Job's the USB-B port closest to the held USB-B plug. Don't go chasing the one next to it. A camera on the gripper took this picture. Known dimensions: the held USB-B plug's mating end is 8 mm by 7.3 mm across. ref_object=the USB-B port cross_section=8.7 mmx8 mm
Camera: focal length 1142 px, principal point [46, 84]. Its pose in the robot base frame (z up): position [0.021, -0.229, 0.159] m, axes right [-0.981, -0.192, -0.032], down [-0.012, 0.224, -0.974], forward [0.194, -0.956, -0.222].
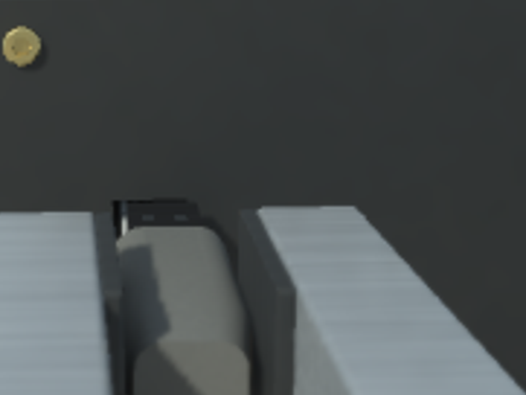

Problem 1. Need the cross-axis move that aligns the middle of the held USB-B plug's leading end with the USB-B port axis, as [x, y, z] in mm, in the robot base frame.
[1.1, 0.2, -0.8]

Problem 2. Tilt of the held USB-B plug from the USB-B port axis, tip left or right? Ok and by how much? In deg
Right, 1 degree

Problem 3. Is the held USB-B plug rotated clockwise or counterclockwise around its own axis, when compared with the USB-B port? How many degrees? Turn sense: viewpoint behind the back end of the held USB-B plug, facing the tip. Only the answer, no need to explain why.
0 degrees

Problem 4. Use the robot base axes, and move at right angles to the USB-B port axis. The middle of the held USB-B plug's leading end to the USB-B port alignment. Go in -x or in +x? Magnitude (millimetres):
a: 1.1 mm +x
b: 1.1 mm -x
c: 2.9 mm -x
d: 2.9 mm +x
a

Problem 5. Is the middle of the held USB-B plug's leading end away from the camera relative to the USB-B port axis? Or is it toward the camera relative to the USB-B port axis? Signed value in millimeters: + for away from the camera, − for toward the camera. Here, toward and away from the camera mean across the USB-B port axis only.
-0.6

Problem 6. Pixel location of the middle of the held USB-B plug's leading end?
[161, 232]

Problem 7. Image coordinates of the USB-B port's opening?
[150, 232]

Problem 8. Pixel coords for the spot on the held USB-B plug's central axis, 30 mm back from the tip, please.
[183, 346]

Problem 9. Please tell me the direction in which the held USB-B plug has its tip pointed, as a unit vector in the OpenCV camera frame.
[0.03, -0.21, 0.98]

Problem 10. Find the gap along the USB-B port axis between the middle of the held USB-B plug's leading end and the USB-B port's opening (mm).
2.3 mm

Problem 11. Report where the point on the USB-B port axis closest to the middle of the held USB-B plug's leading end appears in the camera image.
[151, 239]

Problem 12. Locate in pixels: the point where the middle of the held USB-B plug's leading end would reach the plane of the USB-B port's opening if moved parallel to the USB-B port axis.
[159, 225]
